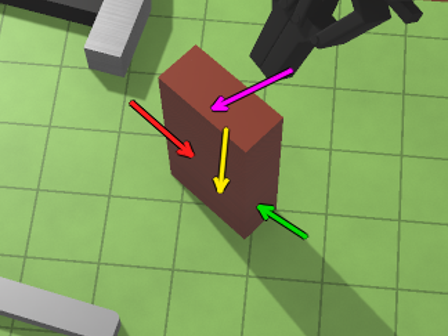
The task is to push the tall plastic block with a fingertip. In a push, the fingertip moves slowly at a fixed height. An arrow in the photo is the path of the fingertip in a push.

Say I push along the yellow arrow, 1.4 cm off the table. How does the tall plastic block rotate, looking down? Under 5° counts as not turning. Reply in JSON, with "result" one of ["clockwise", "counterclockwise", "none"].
{"result": "counterclockwise"}
